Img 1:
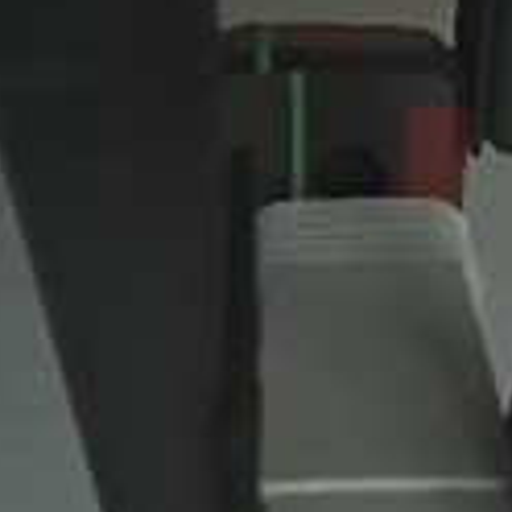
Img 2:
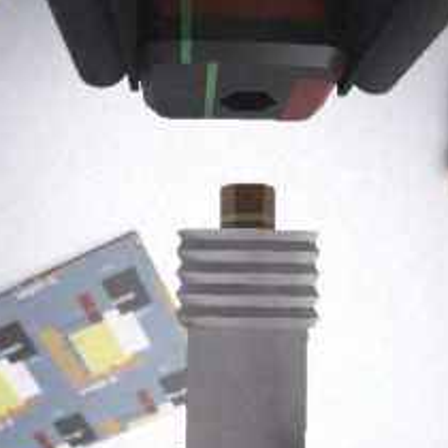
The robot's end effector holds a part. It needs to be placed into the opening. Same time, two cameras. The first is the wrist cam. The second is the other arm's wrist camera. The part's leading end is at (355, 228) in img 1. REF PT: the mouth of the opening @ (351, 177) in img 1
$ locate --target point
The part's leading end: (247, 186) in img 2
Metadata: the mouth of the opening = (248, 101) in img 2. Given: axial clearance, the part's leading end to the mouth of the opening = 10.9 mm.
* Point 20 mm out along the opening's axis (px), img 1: (363, 243)
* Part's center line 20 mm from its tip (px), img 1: (367, 332)
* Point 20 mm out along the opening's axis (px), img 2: (250, 254)
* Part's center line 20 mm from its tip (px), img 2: (246, 343)
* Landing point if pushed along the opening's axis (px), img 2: (246, 107)
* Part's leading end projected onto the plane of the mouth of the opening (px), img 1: (349, 193)
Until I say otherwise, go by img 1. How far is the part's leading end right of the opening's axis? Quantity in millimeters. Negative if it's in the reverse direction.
0
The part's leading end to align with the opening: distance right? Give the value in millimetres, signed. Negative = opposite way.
0
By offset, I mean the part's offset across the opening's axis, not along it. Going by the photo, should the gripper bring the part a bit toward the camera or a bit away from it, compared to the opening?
A bit toward the camera, 2 mm.
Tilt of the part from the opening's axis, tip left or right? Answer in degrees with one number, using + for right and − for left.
1
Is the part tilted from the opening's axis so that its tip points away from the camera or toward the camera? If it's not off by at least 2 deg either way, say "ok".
Toward
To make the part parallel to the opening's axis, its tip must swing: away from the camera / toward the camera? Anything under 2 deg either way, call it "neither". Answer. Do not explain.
Away
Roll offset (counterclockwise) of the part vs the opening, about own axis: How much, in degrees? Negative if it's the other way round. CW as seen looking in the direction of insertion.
3
